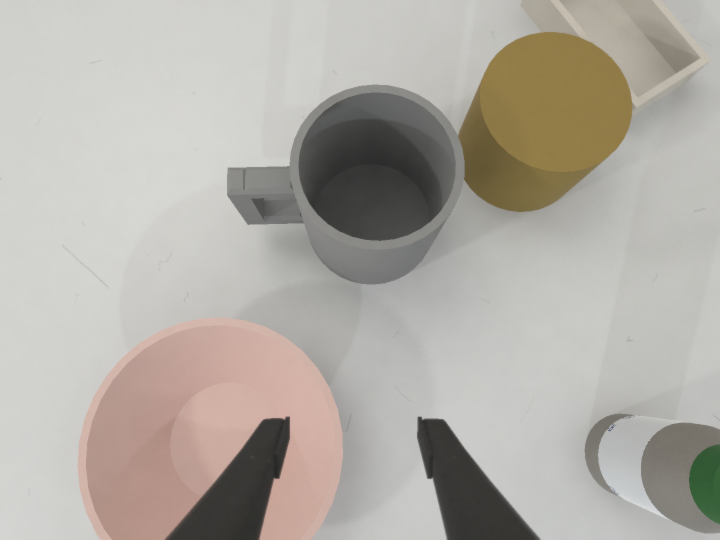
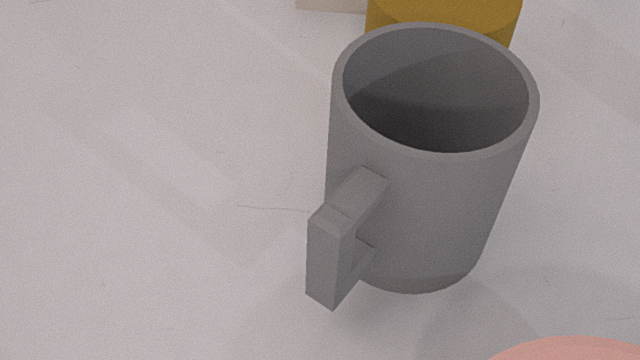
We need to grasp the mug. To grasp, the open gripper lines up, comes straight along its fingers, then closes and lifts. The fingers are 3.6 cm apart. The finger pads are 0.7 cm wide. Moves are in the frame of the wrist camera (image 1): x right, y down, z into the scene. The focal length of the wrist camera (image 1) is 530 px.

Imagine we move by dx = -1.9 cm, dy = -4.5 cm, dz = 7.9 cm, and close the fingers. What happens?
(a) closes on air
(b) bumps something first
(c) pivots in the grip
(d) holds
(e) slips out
b

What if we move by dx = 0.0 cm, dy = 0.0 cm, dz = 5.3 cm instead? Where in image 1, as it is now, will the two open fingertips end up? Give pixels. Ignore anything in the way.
(308, 385) and (402, 386)

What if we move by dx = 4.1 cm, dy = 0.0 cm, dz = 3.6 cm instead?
(419, 396) and (521, 397)

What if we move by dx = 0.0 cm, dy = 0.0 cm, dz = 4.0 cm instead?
(304, 393) and (405, 393)

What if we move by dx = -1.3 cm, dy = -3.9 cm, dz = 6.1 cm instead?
(277, 284) and (368, 285)
